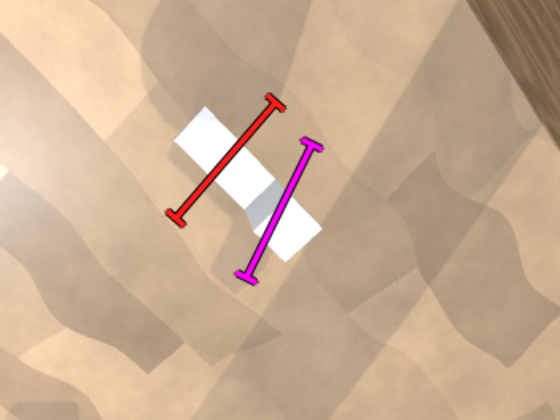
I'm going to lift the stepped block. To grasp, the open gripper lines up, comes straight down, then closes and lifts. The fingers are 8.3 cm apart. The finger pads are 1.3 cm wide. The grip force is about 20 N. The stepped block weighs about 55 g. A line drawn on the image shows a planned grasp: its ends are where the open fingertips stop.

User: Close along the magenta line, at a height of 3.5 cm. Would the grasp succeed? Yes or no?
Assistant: Yes
